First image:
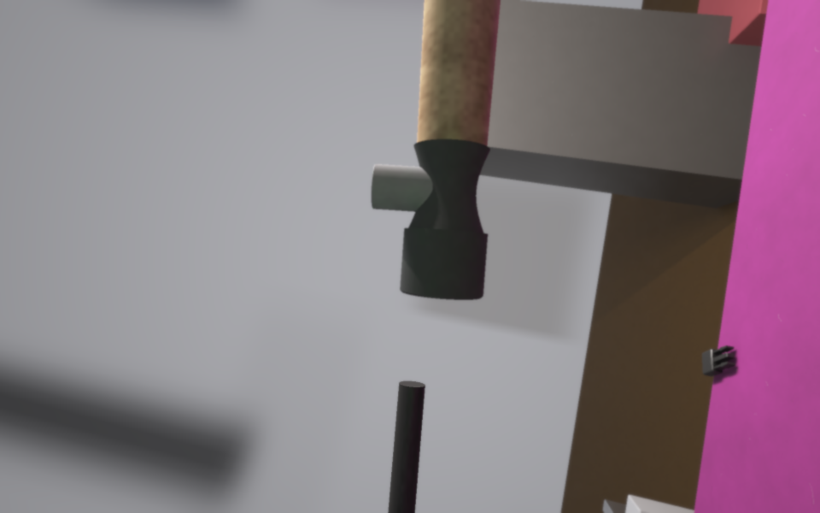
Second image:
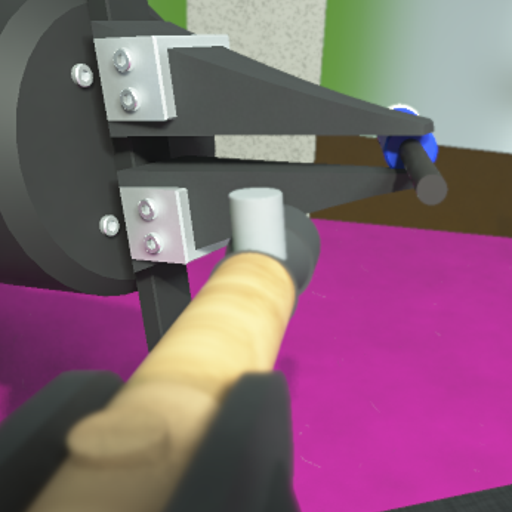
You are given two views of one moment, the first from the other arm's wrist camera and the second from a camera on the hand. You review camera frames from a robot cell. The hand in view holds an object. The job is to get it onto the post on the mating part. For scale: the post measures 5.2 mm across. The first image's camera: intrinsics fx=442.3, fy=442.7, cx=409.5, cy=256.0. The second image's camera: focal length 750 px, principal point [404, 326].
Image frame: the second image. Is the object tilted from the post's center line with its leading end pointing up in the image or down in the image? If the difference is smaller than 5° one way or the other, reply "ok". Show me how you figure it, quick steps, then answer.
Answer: Leading end at [279, 243]
50 mm back along its center line: [187, 414]
If it were straight, that would be at [243, 419]
The difference has a component of 6.3 px up in the image
At about 10.46 px/mm, that's 6.3 / 10.46 = 0.6 mm
Its back end leans asin(0.6 / 50) = 1° that way, so its leading end points down in the image
Final answer: ok

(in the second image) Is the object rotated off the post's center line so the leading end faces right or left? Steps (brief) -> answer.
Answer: Leading end at [279, 243]
50 mm back along its center line: [187, 414]
If it were straight, that would be at [243, 419]
The difference has a component of 55.4 px left
At about 12.16 px/mm, that's 55.4 / 12.16 = 4.6 mm
Its back end leans asin(4.6 / 50) = 5° that way, so its leading end points right
Final answer: Right

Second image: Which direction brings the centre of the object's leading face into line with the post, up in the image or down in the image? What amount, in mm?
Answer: Up, 3.1 mm
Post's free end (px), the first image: [412, 383]
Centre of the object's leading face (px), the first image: [441, 294]
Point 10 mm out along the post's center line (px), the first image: [416, 332]
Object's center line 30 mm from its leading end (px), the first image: [456, 82]
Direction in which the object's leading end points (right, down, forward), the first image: [-0.07, 1.00, 0.03]
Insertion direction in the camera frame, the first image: [-0.08, 0.99, -0.06]
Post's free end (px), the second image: [432, 189]
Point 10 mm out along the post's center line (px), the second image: [439, 204]
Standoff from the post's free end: 18.2 mm
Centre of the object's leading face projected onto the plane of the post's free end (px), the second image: [286, 211]
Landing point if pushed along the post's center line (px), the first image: [430, 424]

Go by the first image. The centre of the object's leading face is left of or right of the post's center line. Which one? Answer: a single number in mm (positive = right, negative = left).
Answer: +3.6

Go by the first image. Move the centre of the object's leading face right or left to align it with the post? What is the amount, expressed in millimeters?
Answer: Left, 3.6 mm
